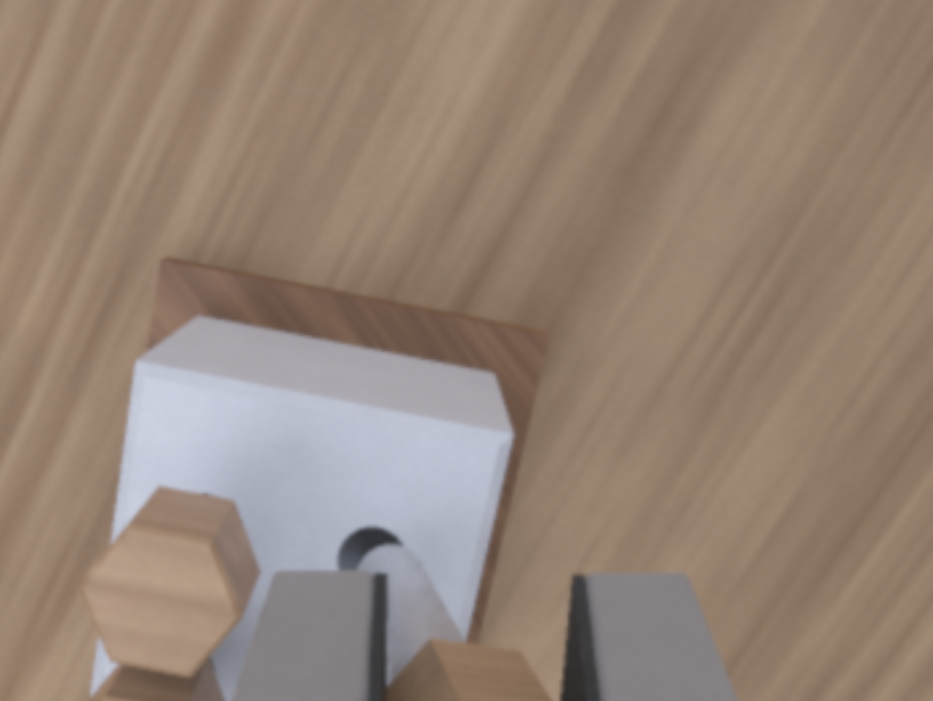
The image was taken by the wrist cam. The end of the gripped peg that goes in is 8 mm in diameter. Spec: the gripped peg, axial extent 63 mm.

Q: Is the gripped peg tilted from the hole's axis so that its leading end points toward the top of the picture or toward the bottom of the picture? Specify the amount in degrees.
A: 3 degrees up
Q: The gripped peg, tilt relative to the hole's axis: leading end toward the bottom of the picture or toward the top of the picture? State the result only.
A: Up
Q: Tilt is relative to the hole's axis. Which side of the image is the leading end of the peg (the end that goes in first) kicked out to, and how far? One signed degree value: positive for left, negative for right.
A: 9°
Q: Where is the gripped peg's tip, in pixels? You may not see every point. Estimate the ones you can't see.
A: (390, 578)
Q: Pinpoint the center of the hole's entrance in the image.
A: (372, 561)
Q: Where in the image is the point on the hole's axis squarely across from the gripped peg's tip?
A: (370, 572)
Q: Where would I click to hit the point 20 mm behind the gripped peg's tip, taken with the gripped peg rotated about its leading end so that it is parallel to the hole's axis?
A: (386, 625)
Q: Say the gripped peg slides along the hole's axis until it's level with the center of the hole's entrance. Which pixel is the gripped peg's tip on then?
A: (391, 566)
